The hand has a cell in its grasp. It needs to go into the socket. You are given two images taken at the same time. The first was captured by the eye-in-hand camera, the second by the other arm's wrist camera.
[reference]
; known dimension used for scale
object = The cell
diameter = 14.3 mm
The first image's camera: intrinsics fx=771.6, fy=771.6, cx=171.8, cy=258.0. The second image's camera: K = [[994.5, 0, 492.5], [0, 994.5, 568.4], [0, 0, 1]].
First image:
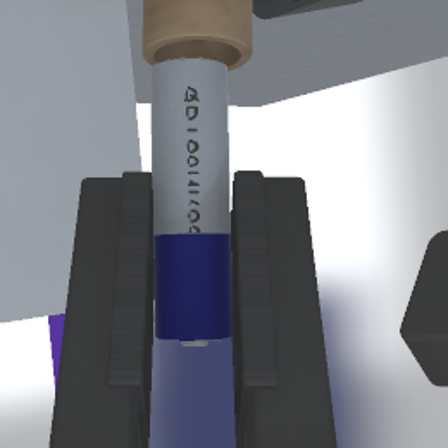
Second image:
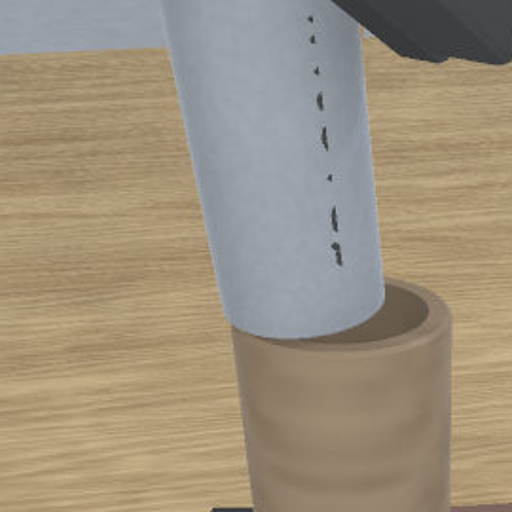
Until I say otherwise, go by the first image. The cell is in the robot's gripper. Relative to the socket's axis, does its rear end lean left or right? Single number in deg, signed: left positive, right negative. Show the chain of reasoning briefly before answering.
Tip at [188, 67]
50 mm back along its center line: [194, 338]
If it were straight, that would be at [188, 339]
The difference has a component of 6.1 px right
At about 5.54 px/mm, that's 6.1 / 5.54 = 1.1 mm
Its rear end leans asin(1.1 / 50) = 1° that way, so its tip points left
Final answer: -1
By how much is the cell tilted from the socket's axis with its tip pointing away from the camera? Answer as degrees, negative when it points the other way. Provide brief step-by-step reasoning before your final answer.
If it were straight, the cell would be seen about 70° from end-on
It's seen about 76° from end-on
Its rear end leans 76 - 70 = 6° away from the camera, so its tip points toward the camera
Final answer: -6
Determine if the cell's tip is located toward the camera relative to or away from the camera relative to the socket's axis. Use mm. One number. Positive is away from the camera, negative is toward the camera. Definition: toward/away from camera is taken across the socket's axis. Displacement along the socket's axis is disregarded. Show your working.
The first image: tip at [188, 67], socket at [197, 56]
The second image: tip at [305, 304], socket at [342, 309]
Let g be the gap along the axis, d the offset away from the first image's camera, and s the offset to the right in the first image
s ≈ -1.6 mm
In the first image it looks 1.8 mm out along the axis: 0.93 g + 0.36 d = 1.8
In the second image it looks -3.2 mm across the axis (right is positive): -0.76 d + 0.65 s = -3.2
Solving: g = 0.8 mm, d = 2.8 mm
Final answer: 2.8
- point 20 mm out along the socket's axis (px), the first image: [197, 165]
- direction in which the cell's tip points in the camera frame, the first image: [-0.02, -1.00, 0.01]
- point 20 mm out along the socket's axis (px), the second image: [328, 64]
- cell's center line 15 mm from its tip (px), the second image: [278, 127]
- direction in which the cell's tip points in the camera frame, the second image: [0.02, 0.76, 0.65]
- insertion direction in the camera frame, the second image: [-0.03, 0.82, 0.58]
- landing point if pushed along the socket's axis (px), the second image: [305, 313]
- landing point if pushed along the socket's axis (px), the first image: [188, 62]
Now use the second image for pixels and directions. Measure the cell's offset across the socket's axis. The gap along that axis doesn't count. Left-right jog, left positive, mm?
-3.2 mm
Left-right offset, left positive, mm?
3.2 mm
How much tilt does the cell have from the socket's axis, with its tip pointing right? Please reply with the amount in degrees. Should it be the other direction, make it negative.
4
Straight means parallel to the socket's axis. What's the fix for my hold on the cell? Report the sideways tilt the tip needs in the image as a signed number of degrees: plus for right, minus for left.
-4°
